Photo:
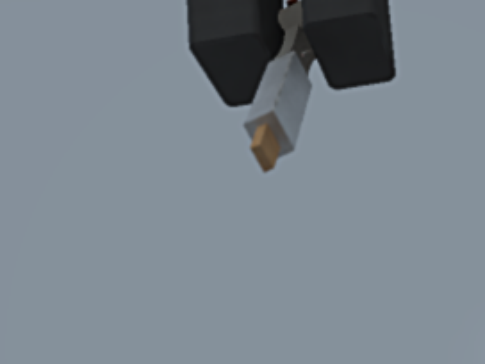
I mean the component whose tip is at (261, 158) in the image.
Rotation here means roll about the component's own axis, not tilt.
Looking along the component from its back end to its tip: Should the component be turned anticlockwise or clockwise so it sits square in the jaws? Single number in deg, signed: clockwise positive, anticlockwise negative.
-16

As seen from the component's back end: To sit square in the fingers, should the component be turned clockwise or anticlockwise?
anticlockwise
